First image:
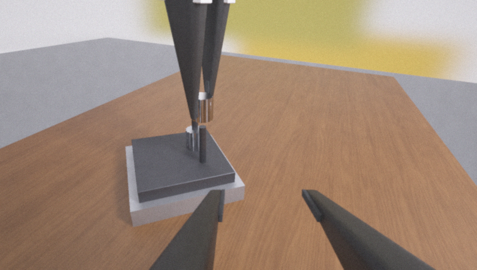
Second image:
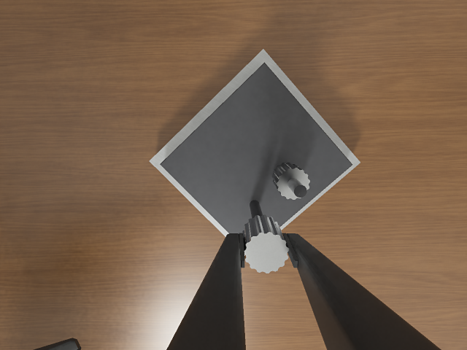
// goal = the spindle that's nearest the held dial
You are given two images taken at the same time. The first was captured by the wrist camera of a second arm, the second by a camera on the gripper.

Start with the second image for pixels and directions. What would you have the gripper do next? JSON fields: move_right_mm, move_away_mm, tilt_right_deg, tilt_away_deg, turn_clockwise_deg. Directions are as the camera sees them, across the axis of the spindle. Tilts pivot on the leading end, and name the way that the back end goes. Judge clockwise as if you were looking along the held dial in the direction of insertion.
{"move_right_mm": 0.0, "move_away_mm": 0.0, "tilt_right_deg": 0, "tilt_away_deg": 0, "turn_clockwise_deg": 0}
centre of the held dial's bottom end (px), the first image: (202, 118)
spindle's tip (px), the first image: (202, 126)
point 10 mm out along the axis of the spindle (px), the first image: (202, 117)
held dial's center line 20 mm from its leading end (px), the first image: (202, 99)
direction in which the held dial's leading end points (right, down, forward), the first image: [-0.05, 0.88, 0.47]
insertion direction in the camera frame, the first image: [-0.05, 0.88, 0.47]
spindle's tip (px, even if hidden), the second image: (259, 226)
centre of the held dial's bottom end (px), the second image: (261, 232)
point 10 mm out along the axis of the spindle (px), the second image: (261, 233)
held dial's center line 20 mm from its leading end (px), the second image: (265, 249)
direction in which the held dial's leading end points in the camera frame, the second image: [0.00, -0.20, 0.98]
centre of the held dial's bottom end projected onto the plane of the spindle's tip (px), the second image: (259, 226)
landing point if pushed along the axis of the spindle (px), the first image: (202, 126)
